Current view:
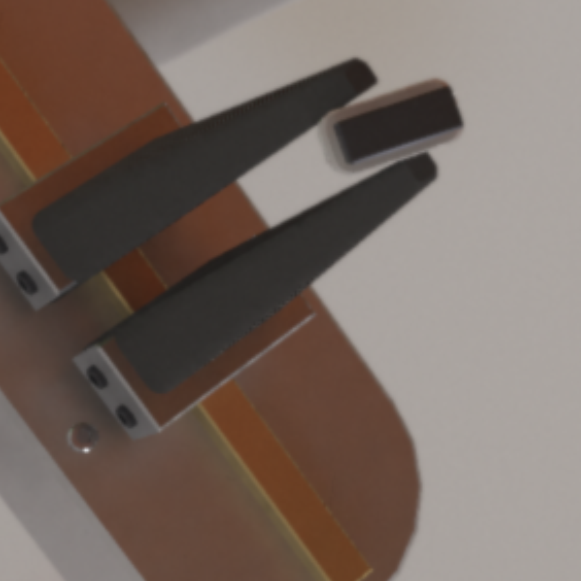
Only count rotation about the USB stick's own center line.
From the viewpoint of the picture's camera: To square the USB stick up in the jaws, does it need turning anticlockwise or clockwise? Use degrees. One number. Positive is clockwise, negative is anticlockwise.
-16
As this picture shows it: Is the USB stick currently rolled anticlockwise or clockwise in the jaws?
Clockwise
